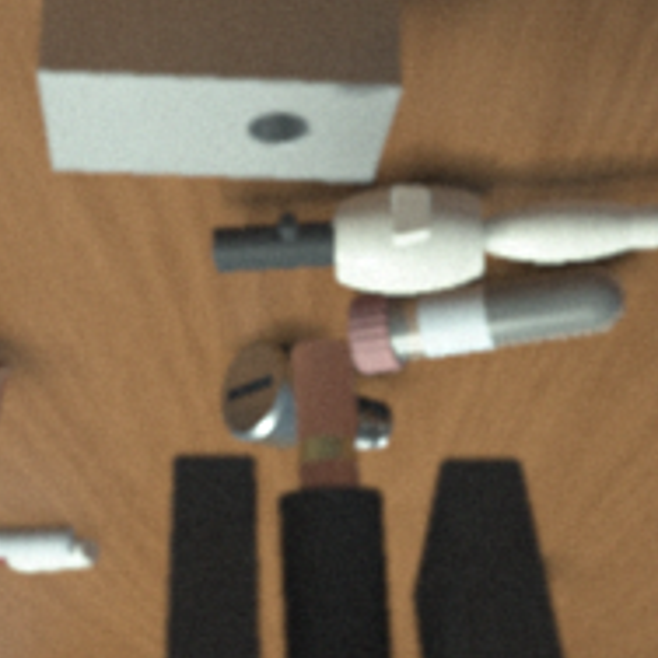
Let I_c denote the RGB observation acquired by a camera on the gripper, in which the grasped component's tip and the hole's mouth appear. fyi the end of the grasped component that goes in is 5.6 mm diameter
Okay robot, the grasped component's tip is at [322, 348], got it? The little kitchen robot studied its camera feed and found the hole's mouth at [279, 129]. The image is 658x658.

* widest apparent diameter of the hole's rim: 62 px
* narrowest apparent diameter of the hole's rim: 32 px
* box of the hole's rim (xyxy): [248, 113, 310, 145]
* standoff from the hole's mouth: 22.0 mm
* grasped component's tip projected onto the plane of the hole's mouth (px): [319, 138]

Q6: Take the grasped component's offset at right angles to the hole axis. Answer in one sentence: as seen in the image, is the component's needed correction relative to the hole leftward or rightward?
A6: Its needed correction is leftward.

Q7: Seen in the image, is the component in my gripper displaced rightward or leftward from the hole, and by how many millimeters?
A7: Rightward, 4.0 mm

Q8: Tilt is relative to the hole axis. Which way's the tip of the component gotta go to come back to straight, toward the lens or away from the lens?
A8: Away

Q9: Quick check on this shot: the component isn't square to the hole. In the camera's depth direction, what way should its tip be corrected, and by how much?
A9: Away from the camera, 2°

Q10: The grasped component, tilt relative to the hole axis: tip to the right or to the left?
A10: left

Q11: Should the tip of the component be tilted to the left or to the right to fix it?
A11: The tip should be tilted to the right.

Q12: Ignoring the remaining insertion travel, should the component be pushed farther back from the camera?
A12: No.

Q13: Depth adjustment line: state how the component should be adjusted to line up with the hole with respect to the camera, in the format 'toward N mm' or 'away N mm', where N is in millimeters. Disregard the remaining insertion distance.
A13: toward 1.8 mm
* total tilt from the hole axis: 3°
